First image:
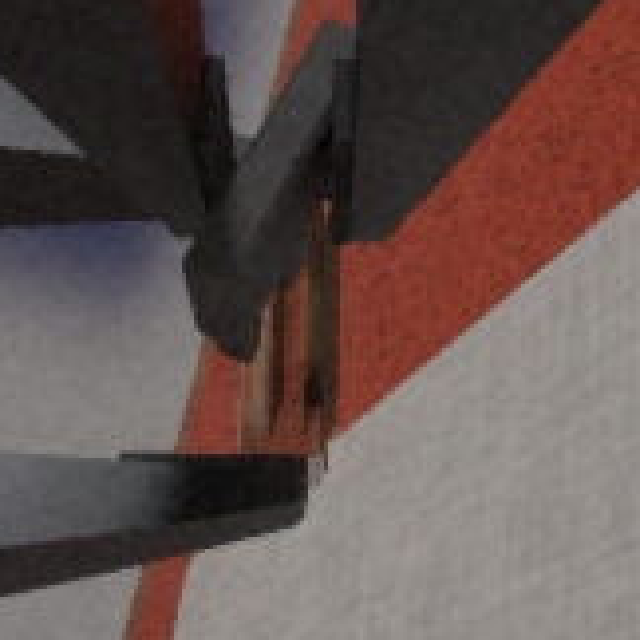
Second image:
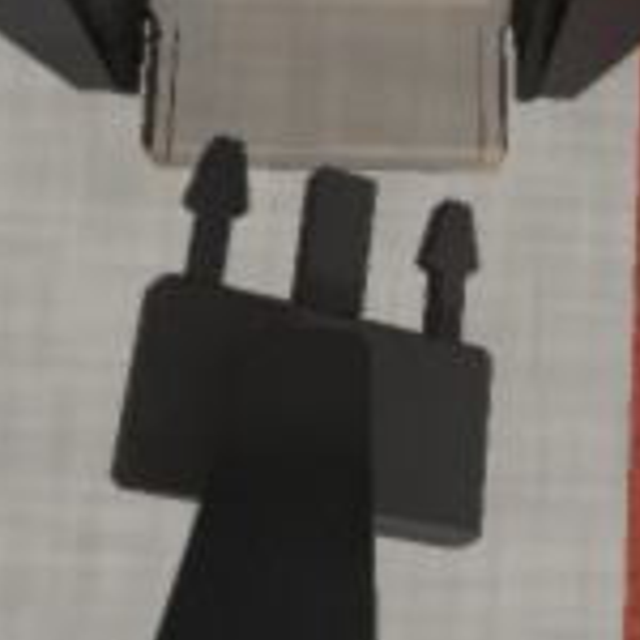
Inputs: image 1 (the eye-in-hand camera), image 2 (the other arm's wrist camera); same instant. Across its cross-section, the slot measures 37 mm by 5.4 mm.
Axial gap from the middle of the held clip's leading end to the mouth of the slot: 3 mm
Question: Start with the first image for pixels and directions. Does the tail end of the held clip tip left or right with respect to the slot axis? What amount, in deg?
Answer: 7.5° left
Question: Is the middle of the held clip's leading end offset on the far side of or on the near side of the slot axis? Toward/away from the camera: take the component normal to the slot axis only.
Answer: Far side
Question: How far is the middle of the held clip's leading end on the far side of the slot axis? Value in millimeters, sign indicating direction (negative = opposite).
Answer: 1
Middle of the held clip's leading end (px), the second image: [342, 176]
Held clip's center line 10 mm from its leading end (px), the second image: [332, 258]
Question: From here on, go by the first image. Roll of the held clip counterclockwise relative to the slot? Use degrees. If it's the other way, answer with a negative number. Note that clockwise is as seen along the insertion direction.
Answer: -24.9
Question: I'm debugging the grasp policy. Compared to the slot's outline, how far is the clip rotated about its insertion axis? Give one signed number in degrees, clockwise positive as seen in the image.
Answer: 24.9°
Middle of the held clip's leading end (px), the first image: [287, 268]
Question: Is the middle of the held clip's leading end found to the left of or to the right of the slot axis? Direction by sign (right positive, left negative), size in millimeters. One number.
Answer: -4
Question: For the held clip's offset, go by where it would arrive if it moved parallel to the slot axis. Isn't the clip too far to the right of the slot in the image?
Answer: No
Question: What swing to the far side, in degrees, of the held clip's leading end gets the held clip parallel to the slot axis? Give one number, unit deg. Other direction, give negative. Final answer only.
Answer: -7.0
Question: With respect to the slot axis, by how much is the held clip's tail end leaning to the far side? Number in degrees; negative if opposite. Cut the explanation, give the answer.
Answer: -7.0
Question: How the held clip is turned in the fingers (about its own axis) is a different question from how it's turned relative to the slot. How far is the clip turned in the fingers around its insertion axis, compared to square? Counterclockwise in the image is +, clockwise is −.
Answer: -24.9°
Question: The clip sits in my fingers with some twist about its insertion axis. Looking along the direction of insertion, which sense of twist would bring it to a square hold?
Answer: Counterclockwise
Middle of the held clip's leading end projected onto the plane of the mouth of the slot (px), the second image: [342, 153]
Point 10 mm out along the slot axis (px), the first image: [315, 258]
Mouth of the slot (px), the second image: [325, 160]
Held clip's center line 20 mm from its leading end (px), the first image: [284, 208]
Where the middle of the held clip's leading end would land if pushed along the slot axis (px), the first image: [284, 276]
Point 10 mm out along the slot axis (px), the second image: [323, 244]
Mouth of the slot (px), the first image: [304, 290]
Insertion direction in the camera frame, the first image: [-0.19, 0.50, 0.84]
